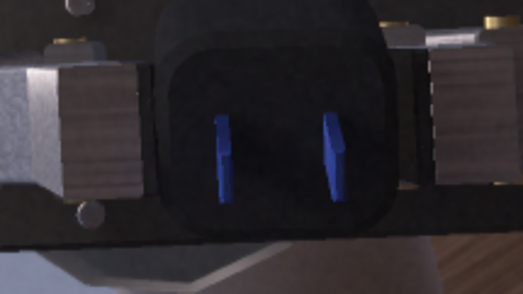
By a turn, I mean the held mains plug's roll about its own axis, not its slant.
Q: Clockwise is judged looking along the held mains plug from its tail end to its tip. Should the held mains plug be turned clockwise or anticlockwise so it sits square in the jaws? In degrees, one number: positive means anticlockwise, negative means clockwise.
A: 0
